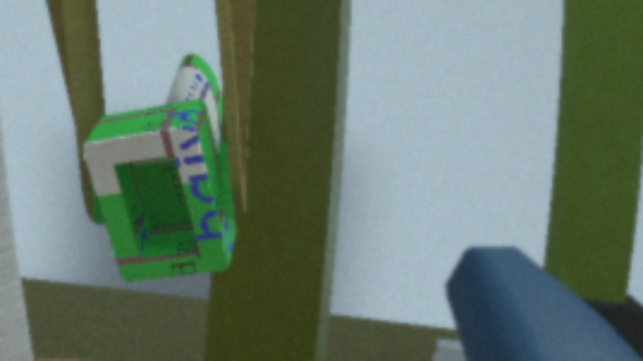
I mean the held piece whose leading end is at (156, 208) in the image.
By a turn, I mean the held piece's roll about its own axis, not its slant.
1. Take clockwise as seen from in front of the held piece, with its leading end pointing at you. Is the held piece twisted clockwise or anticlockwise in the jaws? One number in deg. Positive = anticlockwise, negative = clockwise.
7
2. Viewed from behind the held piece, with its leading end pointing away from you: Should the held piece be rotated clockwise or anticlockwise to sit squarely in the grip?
anticlockwise
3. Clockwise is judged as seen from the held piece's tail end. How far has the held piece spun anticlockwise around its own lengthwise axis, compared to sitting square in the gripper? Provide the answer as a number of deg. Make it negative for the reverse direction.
-7
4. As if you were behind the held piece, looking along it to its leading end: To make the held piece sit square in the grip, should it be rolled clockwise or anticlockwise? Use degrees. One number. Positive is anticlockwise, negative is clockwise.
7
